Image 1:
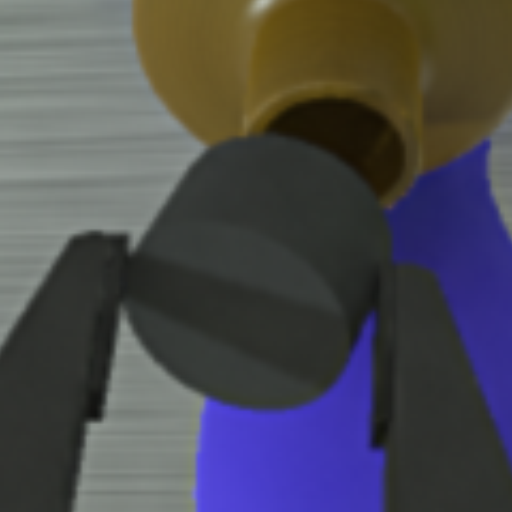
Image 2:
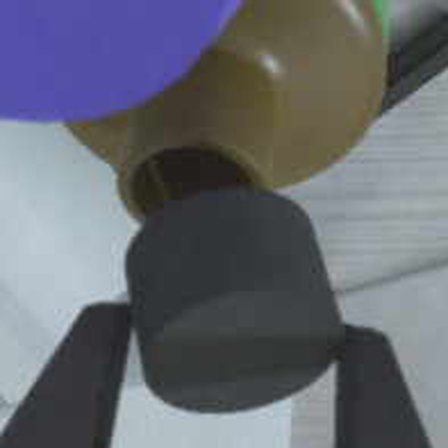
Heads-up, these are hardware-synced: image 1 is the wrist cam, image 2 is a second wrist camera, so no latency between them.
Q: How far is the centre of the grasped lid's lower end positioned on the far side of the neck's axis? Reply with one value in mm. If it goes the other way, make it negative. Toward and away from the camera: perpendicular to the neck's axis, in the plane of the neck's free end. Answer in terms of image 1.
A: 1.1
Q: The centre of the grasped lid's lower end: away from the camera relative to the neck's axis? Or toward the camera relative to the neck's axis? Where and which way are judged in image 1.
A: Away
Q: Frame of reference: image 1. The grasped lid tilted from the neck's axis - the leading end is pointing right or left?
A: Right
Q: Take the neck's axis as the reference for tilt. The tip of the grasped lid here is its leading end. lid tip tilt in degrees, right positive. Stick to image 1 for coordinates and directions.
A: 15.8
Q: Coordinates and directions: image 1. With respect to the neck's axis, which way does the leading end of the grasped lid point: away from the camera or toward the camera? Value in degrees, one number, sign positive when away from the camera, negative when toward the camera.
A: 3.0
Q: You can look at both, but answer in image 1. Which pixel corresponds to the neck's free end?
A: [331, 156]
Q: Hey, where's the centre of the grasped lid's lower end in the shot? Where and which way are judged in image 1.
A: [284, 228]
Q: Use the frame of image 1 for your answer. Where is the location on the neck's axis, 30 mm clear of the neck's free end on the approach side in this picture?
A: [320, 372]
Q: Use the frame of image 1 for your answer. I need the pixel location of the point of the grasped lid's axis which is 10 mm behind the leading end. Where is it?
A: [249, 291]
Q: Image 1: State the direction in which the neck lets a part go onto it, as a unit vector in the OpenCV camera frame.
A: [0.03, -0.55, 0.83]
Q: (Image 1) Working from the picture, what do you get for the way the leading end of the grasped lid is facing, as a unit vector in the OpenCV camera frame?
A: [0.29, -0.47, 0.83]
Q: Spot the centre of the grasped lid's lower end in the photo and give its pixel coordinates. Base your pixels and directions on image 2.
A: [219, 251]
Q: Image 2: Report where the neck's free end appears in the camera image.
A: [192, 193]
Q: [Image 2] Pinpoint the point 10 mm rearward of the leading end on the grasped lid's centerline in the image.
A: [237, 321]
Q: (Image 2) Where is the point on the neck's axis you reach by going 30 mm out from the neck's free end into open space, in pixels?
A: [162, 398]
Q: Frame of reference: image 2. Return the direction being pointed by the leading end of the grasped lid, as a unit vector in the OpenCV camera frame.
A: [-0.23, -0.69, 0.68]
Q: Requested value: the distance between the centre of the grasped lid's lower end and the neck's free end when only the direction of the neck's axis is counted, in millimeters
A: 10.1 mm
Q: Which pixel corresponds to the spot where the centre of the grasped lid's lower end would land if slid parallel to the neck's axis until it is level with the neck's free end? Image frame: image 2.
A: [227, 188]
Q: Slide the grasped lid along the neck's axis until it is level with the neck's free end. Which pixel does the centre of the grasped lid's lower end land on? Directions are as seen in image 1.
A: [289, 162]
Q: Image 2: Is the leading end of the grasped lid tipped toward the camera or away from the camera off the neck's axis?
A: Toward
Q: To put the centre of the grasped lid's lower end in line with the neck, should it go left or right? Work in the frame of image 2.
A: Left
